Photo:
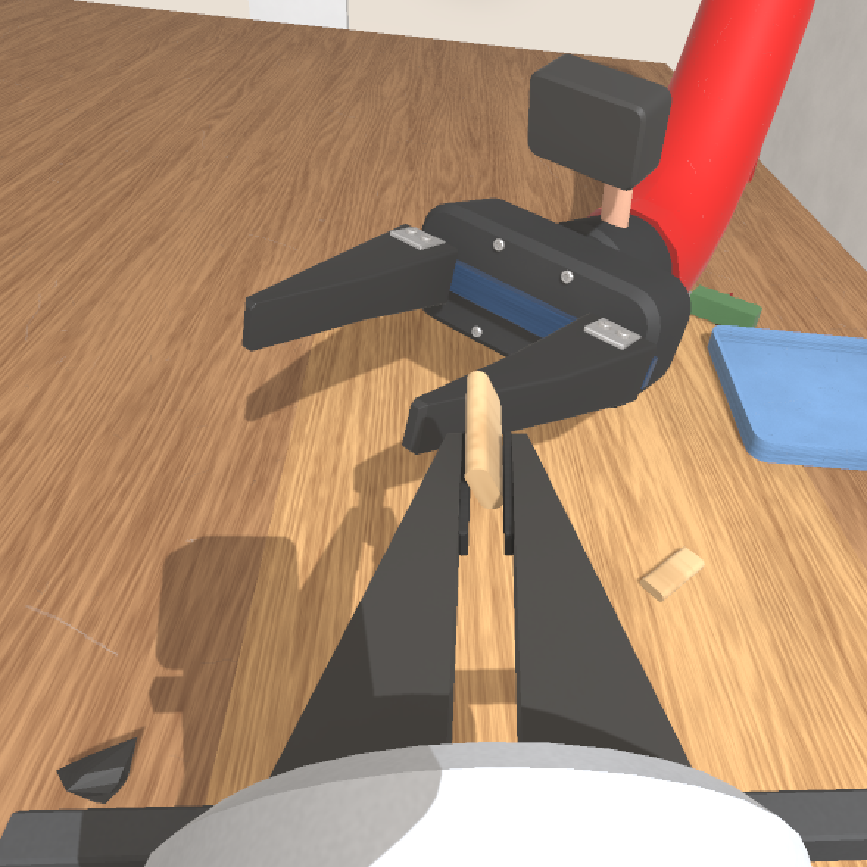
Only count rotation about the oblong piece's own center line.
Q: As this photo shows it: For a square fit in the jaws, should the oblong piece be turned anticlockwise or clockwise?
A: Clockwise
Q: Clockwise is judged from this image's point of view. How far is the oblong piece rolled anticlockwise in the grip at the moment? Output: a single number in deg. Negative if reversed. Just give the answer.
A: 22
